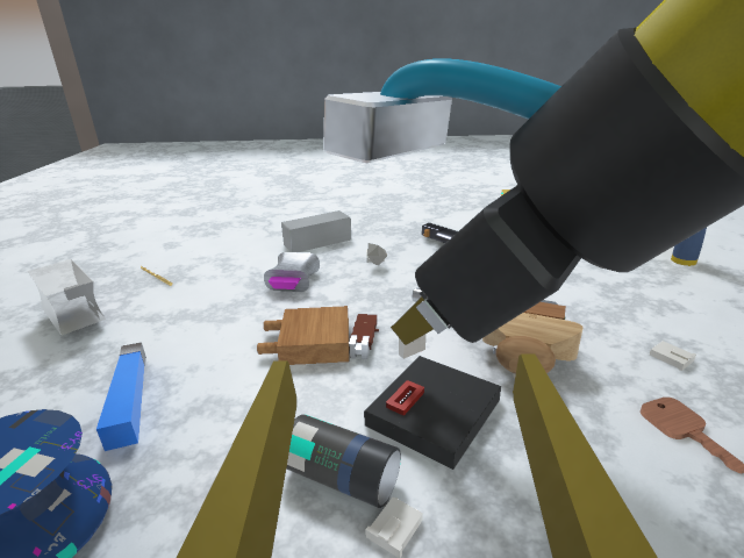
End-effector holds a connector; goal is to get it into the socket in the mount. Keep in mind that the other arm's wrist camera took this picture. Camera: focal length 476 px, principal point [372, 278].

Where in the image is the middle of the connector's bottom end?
[411, 352]
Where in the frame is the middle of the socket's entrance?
[405, 394]
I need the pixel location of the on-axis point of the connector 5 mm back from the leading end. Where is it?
[412, 345]
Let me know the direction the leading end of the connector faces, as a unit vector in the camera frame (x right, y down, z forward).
[0.00, 0.88, 0.47]
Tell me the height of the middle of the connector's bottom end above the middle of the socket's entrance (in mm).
16.3 mm
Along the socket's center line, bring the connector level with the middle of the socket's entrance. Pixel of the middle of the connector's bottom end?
[411, 376]
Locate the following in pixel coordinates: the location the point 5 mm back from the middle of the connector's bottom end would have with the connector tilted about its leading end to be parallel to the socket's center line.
[412, 345]
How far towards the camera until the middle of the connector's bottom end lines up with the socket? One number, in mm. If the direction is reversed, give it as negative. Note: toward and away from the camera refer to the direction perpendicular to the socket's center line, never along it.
15.5
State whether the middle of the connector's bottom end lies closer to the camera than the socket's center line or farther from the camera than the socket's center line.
Farther
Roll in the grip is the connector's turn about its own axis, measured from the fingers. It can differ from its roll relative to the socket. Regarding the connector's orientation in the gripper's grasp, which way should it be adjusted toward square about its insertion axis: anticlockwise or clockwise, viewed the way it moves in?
Anticlockwise
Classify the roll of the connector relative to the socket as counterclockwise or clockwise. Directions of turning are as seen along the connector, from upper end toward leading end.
Clockwise
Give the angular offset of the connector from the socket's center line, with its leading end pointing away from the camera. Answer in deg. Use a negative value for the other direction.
1
